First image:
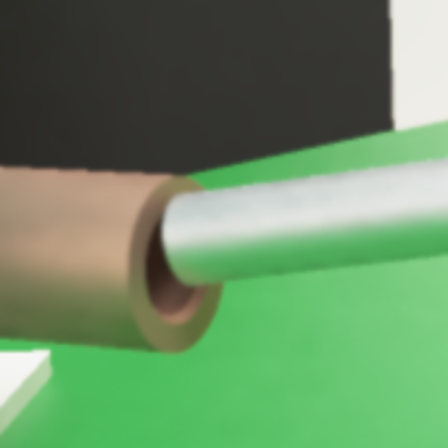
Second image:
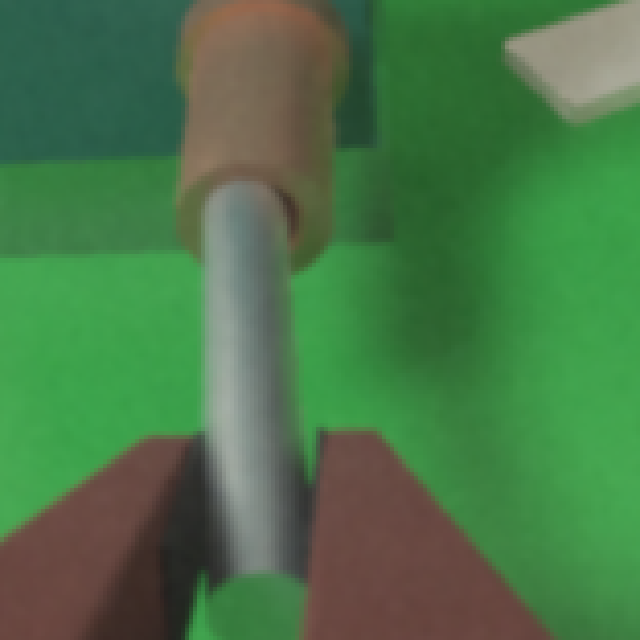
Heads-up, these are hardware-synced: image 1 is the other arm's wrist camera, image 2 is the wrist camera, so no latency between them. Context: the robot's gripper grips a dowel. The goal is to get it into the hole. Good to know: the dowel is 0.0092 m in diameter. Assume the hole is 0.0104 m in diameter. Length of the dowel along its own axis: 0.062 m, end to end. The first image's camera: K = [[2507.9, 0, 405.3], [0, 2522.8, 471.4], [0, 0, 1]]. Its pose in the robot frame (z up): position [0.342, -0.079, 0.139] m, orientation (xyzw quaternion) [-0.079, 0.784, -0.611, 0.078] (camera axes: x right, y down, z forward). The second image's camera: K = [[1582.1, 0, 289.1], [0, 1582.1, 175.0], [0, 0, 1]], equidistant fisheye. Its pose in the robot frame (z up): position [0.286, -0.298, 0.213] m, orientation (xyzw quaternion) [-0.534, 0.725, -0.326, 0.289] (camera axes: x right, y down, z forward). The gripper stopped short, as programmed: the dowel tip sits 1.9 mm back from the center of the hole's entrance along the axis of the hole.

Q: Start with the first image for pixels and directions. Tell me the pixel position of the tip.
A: (187, 240)
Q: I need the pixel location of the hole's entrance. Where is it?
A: (178, 265)
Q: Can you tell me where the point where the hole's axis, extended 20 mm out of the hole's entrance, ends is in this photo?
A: (346, 276)
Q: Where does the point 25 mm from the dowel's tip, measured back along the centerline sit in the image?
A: (407, 212)
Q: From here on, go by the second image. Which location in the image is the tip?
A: (244, 215)
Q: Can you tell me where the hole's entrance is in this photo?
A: (254, 223)
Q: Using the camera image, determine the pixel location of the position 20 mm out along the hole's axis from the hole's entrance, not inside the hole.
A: (248, 347)
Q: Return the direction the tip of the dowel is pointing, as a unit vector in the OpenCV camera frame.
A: [-0.05, -0.49, 0.87]
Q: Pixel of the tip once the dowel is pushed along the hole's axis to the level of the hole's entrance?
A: (245, 205)
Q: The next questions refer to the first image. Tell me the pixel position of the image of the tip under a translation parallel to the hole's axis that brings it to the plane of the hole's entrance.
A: (172, 239)
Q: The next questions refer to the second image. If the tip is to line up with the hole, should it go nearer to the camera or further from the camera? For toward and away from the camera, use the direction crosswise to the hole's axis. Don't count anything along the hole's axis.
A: further
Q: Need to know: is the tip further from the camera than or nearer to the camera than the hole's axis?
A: nearer
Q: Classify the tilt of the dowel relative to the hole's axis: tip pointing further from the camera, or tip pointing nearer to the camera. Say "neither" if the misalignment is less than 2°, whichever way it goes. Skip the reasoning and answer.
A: further
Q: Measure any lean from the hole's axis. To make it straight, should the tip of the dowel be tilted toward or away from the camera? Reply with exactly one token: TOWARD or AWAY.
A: TOWARD
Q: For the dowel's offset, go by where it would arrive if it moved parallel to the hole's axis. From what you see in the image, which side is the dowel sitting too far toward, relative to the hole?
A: The left
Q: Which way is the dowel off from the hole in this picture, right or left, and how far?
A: Left, 1.2 mm
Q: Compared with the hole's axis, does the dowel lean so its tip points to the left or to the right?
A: left
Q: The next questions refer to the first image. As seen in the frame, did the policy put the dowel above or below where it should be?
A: Above
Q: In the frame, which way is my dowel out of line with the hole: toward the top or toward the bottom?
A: top
